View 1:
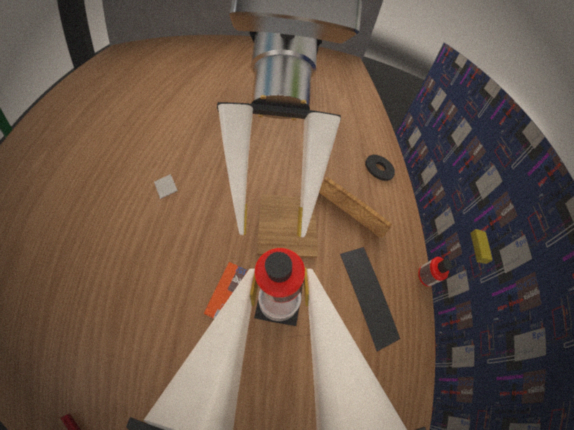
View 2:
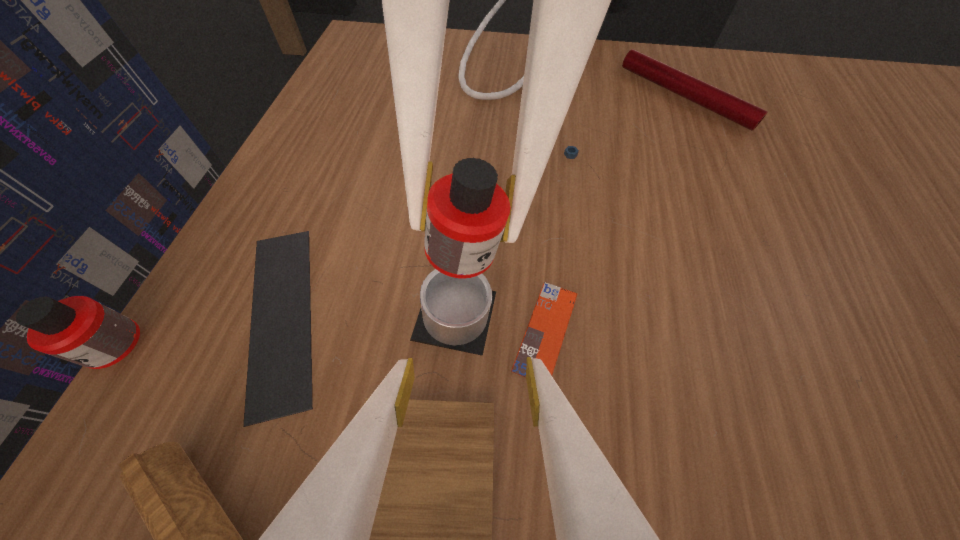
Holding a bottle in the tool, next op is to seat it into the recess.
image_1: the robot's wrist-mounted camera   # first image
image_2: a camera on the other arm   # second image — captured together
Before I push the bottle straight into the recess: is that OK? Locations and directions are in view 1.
No. Tilt the bottle's tail end 5° to the right and 2° toward the top of the picture, pivoting on its leading end. Move the bottle 2.1 mm toward the bottom of the picture. Then guide it straight in.
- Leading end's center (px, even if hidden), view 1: (281, 282)
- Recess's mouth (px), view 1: (279, 297)
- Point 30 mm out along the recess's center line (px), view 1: (281, 290)
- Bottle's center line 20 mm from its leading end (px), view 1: (280, 275)
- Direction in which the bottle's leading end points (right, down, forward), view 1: [0.02, 0.50, 0.87]
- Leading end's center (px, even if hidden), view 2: (459, 250)
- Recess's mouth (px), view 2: (456, 293)
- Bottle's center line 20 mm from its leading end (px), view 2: (465, 221)
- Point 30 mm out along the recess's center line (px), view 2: (457, 264)
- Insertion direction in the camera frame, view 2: [-0.07, 0.51, 0.86]
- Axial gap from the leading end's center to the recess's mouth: 45.0 mm
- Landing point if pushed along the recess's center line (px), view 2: (457, 297)
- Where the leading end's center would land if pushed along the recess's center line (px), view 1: (279, 295)

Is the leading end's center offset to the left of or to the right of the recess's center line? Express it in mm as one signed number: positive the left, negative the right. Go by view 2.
-0.6
